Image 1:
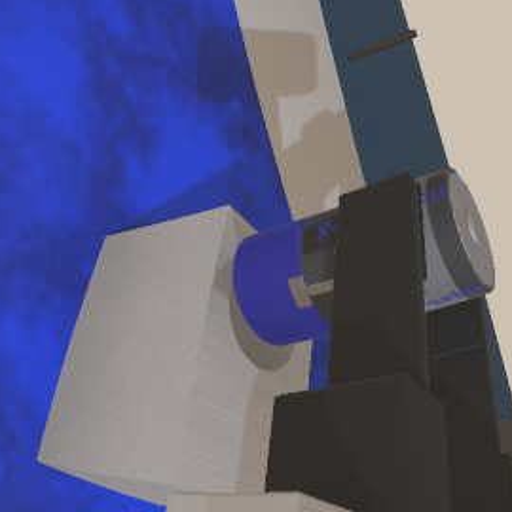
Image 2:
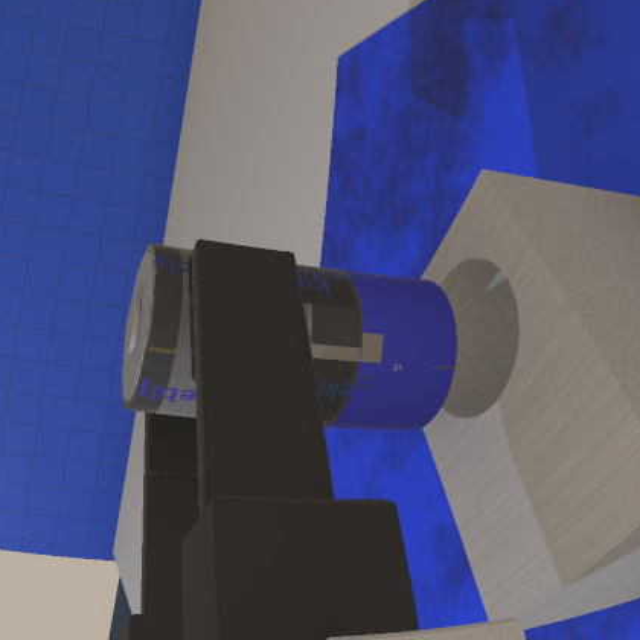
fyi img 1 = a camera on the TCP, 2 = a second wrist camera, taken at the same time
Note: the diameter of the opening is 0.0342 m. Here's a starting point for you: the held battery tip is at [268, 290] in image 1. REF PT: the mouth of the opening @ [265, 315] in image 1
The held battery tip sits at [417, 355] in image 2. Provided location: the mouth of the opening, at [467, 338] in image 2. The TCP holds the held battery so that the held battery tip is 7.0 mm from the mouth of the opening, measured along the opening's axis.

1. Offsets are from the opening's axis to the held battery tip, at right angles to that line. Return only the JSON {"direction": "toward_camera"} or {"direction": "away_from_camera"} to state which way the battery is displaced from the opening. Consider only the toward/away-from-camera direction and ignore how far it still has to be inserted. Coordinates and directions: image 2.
{"direction": "away_from_camera"}
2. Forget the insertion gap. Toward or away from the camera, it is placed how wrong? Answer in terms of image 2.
Too far away from the camera
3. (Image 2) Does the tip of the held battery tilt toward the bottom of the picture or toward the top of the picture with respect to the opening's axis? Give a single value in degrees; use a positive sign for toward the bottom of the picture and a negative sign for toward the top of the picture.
0.9
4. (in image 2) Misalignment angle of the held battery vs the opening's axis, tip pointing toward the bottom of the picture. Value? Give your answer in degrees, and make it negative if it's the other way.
0.9
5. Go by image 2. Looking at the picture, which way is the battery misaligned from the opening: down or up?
Down
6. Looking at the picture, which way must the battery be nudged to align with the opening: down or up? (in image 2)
Up
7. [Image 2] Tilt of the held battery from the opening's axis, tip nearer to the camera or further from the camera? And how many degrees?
Nearer, 3.2°
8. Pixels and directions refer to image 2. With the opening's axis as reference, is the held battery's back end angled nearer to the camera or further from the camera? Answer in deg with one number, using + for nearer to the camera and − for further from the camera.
-3.2
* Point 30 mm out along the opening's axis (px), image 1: [355, 299]
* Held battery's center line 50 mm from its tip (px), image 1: [432, 242]
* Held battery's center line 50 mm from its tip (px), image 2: [191, 333]
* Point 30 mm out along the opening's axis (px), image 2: [342, 330]
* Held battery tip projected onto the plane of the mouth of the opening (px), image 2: [443, 356]
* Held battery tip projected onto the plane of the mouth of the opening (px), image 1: [248, 293]
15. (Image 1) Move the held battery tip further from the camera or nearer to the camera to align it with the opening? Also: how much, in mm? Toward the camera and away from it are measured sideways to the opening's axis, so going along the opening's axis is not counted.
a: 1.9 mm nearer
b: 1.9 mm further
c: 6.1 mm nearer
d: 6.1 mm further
d
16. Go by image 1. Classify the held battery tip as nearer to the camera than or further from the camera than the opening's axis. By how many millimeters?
Nearer, 6.1 mm
